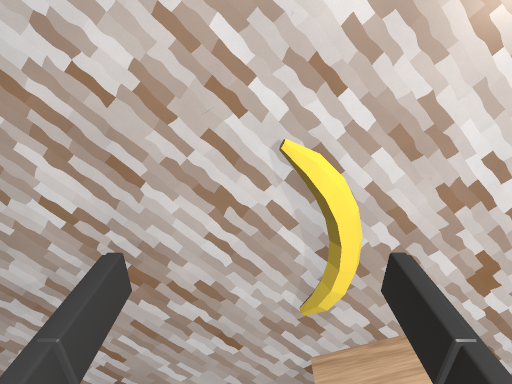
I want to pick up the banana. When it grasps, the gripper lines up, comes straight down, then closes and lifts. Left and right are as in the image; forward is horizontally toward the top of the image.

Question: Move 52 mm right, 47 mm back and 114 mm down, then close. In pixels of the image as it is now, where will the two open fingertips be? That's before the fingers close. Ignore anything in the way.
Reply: [257, 224] and [377, 224]

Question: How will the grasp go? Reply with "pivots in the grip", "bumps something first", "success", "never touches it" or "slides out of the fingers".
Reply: success

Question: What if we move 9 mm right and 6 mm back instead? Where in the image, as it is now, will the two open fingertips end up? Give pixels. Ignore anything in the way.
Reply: [153, 284] and [403, 284]

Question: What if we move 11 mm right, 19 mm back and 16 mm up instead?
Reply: [150, 342] and [423, 342]

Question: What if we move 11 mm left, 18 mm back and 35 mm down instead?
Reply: [141, 253] and [329, 253]

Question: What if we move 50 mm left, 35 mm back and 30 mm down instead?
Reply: [73, 284] and [258, 284]
